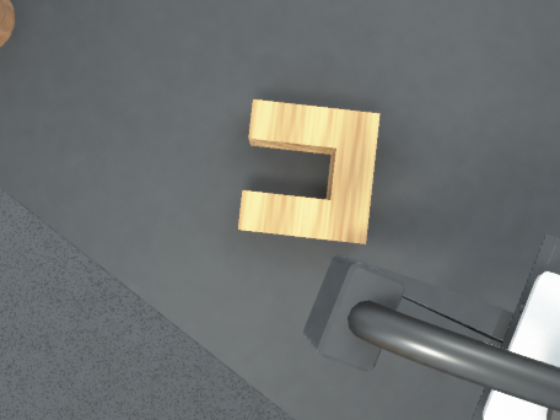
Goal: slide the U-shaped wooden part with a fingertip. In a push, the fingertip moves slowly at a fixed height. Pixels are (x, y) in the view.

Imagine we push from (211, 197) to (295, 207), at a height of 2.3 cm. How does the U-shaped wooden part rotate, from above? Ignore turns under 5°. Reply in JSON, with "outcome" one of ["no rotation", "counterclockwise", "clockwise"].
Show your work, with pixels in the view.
In the view, it goes mostly right.
The center of mass is at (314, 174).
The push's line passes below the center of mass.
Pushing right, below the center of mass, turns it counterclockwise.
Answer: {"outcome": "counterclockwise"}
